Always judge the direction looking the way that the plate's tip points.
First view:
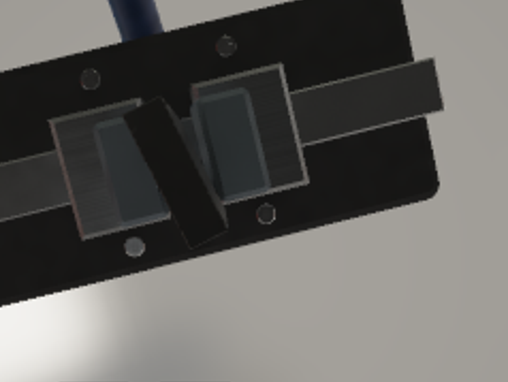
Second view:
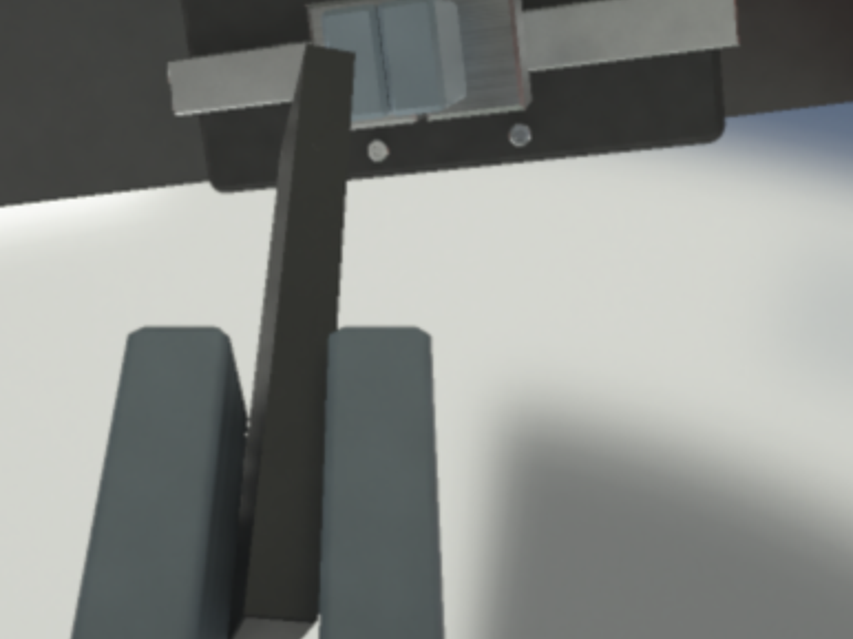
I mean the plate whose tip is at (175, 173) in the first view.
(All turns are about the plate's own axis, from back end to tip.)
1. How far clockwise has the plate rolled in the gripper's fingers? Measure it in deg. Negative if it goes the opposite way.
+13
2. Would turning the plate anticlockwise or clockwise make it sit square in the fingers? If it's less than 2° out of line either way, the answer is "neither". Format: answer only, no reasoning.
anticlockwise
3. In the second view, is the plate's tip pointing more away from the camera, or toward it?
away
